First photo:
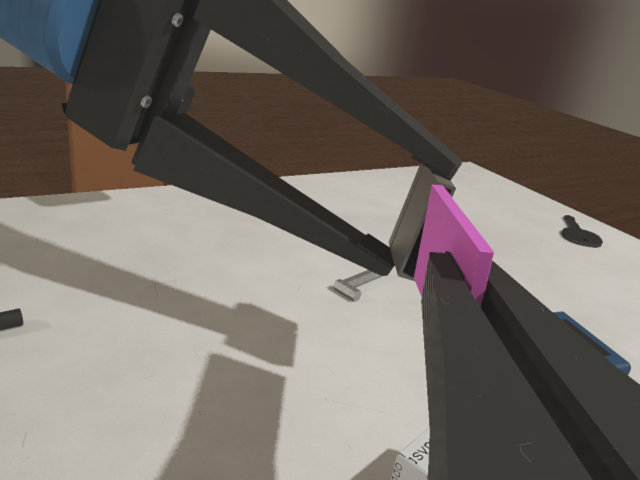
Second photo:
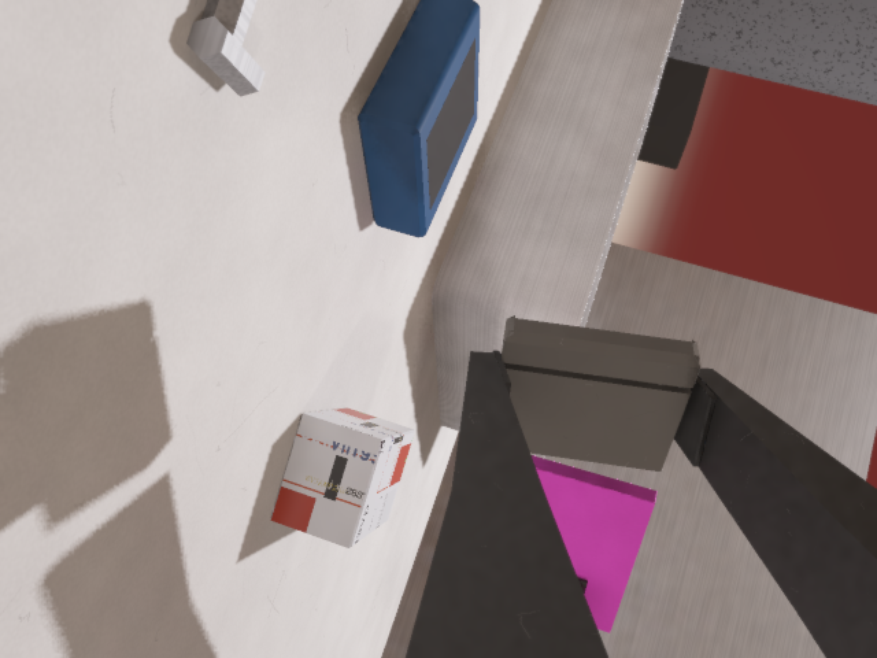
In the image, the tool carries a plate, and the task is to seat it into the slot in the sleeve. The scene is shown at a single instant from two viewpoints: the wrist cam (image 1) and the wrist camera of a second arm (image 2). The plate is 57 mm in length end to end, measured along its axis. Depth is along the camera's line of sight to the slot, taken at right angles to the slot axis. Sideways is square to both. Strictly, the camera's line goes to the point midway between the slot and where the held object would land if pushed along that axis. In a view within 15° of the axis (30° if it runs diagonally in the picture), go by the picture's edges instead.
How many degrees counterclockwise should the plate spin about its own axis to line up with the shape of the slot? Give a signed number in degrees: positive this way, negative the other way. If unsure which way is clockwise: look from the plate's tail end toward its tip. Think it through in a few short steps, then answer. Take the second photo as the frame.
Across its tip, its midline runs from (506, 453) to (656, 496)
Matched to the slot, that would run from (503, 465) to (657, 484)
So it's rolled about 12° counterclockwise
So: -12
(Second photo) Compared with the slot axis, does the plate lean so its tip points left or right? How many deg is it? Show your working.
Tip at (579, 474)
20 mm back along its center line: (567, 527)
If it were straight, that would be at (565, 527)
The difference has a component of 2.1 px right
At about 4.27 px/mm, that's 2.1 / 4.27 = 0.5 mm
Its tail end leans asin(0.5 / 20) = 1° that way, so its tip points left
So: Left, 1°
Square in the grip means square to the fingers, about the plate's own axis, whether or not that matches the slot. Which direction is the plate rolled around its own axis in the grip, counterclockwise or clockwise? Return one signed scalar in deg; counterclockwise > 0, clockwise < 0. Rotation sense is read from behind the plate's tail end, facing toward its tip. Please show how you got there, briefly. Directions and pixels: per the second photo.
Across its tip, its midline runs from (506, 453) to (656, 496)
Square in the fingers, that would run from (506, 452) to (656, 498)
So it's rolled about 1° clockwise
So: -1
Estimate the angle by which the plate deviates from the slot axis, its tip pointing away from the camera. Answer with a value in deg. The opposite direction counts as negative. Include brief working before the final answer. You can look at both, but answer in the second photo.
Tip at (579, 474)
20 mm back along its center line: (567, 527)
If it were straight, that would be at (565, 527)
The difference has a component of 1.2 px farther from the camera
At about 3.38 px/mm, that's 1.2 / 3.38 = 0.4 mm
Its tail end leans asin(0.4 / 20) = 1° that way, so its tip points closer to the camera
So: -1
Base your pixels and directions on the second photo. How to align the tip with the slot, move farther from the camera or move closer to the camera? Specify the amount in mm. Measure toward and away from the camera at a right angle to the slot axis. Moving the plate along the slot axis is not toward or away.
Farther, 1.1 mm
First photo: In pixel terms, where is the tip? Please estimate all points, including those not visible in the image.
(427, 233)
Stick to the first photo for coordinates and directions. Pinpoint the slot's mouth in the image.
(426, 233)
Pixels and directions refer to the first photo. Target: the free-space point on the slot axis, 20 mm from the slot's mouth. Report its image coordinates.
(436, 256)
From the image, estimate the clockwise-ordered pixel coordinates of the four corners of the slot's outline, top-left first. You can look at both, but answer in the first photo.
(439, 185), (452, 189), (413, 277), (401, 274)
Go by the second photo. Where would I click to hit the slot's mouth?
(574, 447)
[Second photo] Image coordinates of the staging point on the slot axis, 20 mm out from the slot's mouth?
(559, 503)
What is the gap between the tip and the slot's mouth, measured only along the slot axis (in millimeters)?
6.9 mm
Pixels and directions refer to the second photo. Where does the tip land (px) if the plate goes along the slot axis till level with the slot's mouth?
(585, 454)
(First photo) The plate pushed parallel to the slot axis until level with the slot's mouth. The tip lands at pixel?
(424, 226)
